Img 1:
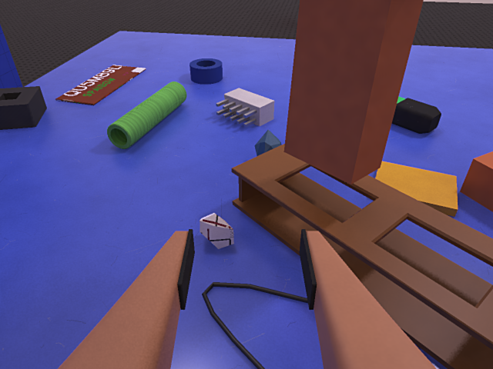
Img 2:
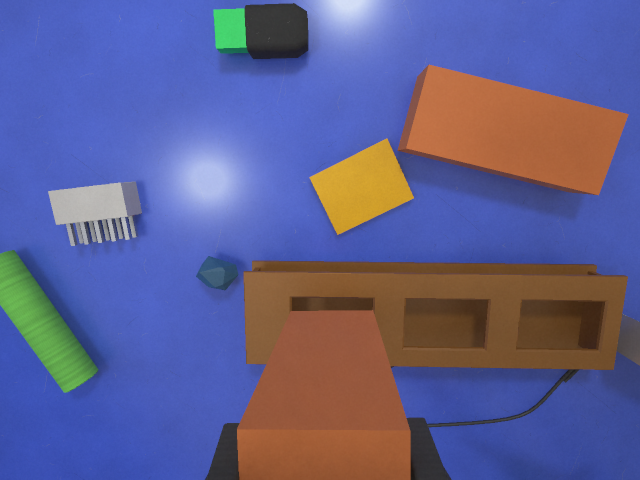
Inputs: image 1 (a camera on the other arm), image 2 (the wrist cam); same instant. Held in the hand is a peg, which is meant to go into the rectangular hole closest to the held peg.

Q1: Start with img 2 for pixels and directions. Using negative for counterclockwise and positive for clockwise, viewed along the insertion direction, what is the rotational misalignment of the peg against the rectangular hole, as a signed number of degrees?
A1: -1.9°
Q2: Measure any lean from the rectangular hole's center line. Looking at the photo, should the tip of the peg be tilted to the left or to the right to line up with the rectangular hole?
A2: To the left.
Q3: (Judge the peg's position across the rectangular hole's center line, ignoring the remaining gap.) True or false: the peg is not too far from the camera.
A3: True
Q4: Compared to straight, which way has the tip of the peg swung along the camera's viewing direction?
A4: Away from the camera
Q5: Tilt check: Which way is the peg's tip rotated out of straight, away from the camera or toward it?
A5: The tip is rotated 4.9° away from the camera.
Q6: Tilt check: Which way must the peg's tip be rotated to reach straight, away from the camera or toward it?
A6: The tip must be rotated 4.9° toward the camera.
